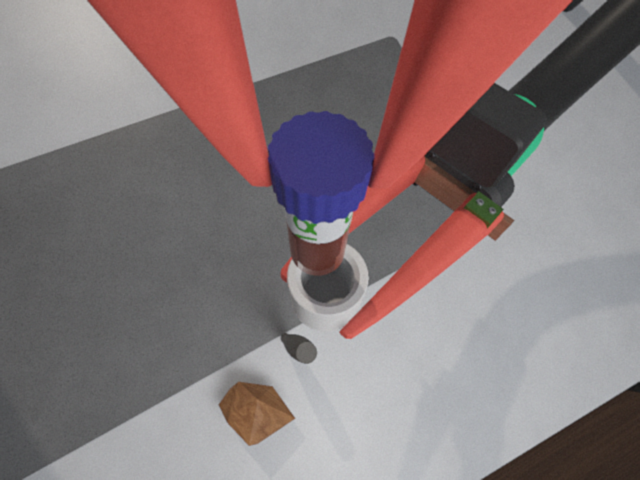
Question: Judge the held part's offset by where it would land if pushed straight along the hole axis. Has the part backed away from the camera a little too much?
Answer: Yes
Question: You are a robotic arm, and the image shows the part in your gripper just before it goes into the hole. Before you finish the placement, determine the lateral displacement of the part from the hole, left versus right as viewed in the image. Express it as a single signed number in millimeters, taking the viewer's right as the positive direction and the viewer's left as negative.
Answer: -4.7 mm
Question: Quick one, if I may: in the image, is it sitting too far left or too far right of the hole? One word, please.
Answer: left
